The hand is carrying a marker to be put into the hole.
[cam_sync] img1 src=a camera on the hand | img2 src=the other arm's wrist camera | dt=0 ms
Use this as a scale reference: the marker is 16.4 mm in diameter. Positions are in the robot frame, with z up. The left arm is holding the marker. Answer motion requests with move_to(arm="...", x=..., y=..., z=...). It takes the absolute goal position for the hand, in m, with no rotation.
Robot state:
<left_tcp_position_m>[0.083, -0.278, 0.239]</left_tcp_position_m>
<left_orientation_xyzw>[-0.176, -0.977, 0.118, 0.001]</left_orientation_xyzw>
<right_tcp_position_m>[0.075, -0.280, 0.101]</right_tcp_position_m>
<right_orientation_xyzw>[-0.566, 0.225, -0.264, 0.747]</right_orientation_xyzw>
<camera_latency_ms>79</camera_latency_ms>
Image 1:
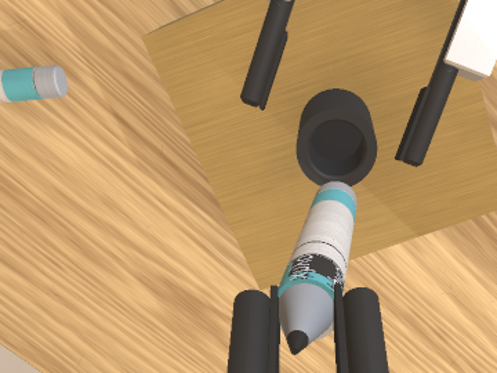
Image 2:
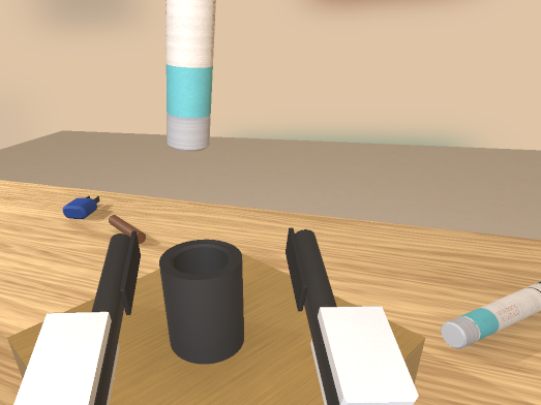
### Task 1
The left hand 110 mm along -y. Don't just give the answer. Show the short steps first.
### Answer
Now at [0.083, -0.278, 0.239]
Move by [0.000, -0.110, 0.000]
x: 0.083 + 0.000 = 0.083
y: -0.278 - 0.110 = -0.388
z: 0.239 + 0.000 = 0.239
Answer: move_to(arm="left", x=0.083, y=-0.388, z=0.239)

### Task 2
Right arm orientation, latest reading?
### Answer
[-0.566, 0.225, -0.264, 0.747]

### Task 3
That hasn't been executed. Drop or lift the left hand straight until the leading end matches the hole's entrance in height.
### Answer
move_to(arm="left", x=0.083, y=-0.278, z=0.193)
